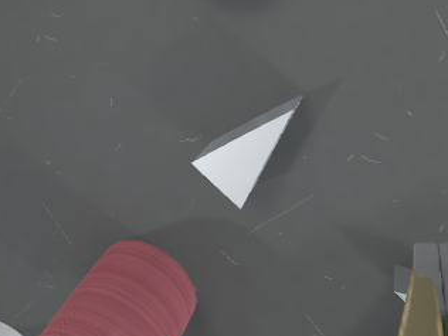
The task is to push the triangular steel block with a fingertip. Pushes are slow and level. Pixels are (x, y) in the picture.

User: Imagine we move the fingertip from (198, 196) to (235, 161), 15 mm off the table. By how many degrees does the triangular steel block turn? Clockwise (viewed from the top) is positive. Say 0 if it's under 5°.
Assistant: 0
